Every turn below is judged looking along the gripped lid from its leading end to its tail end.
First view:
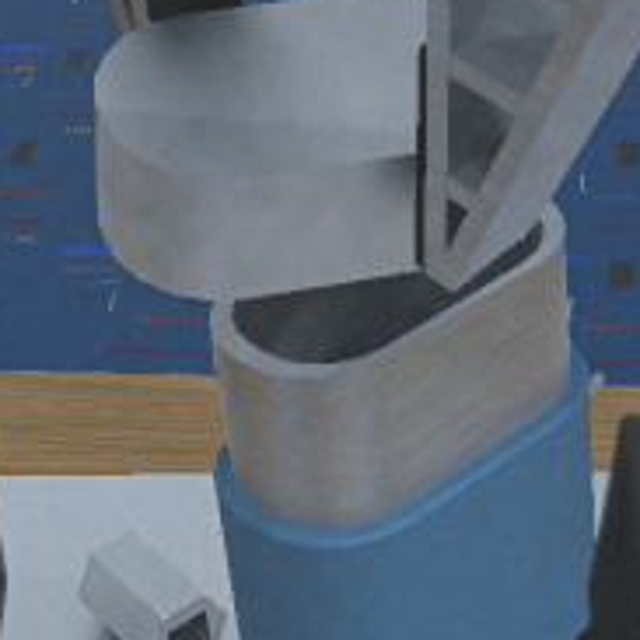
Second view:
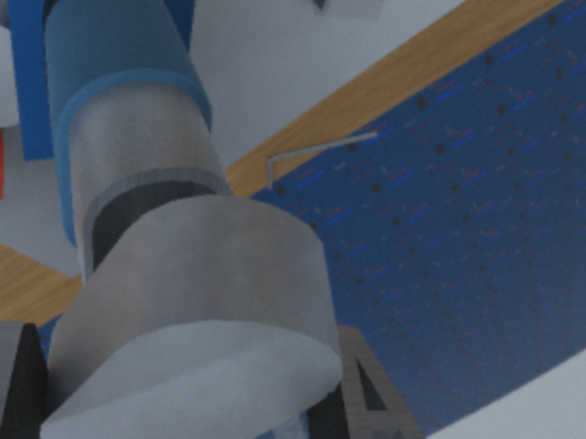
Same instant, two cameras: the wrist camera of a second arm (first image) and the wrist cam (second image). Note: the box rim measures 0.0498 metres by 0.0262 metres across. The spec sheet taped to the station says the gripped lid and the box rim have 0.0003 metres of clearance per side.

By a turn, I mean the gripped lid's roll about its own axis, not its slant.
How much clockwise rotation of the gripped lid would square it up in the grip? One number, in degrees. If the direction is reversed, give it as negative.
29.1

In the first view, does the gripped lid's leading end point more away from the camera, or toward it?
away
